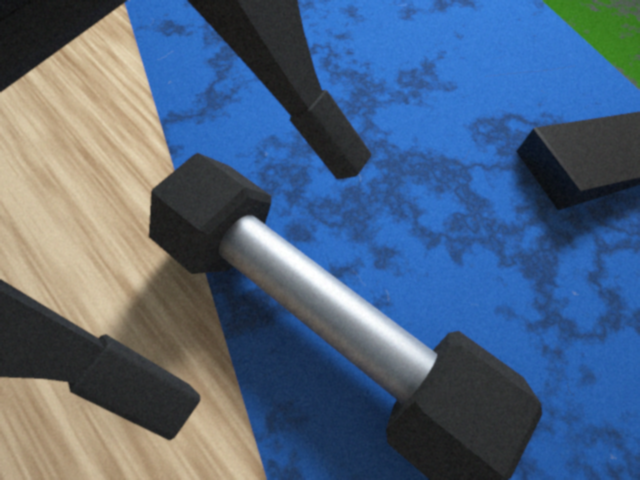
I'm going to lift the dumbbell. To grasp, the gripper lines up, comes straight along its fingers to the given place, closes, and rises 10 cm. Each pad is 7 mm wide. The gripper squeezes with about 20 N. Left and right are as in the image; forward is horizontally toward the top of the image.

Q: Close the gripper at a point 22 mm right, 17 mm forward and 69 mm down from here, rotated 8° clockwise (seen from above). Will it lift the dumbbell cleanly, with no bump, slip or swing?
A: Yes
